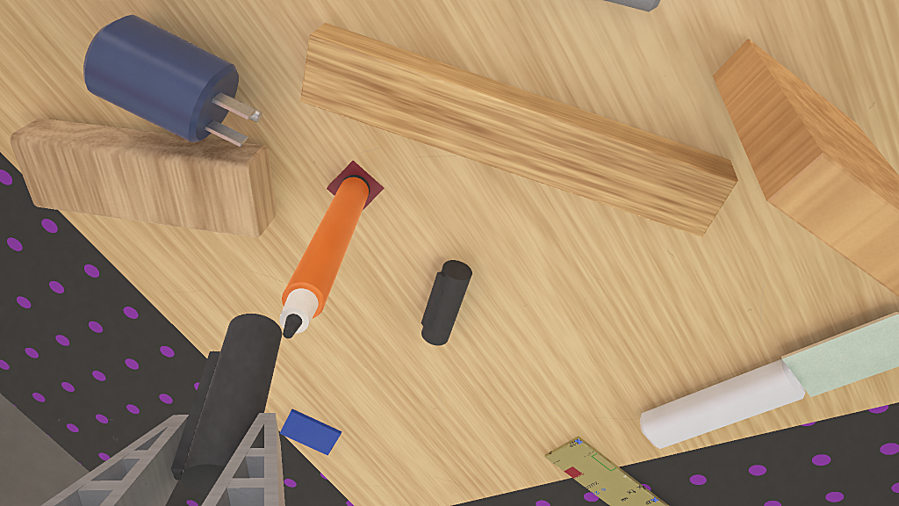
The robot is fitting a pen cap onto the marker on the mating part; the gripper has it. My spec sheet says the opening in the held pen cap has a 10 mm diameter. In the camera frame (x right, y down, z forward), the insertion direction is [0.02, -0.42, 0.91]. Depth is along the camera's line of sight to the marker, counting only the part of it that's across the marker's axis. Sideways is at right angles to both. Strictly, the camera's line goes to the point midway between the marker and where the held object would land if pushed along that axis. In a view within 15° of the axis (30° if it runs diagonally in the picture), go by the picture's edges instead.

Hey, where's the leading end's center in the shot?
(255, 330)

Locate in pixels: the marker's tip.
(287, 334)

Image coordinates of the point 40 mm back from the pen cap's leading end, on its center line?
(217, 471)

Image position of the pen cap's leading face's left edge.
(229, 322)

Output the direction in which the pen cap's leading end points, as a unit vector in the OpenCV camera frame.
[-0.02, -0.67, 0.75]

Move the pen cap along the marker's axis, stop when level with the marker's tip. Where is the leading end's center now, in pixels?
(259, 323)

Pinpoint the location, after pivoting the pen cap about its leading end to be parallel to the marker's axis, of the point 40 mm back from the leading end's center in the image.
(198, 434)

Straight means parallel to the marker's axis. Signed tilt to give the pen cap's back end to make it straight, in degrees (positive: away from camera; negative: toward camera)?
-14°

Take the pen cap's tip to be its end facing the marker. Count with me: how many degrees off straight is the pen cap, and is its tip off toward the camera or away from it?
14 degrees, toward the camera.

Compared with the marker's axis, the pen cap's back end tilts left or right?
right

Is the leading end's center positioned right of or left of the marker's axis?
left

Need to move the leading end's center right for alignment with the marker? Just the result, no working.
yes
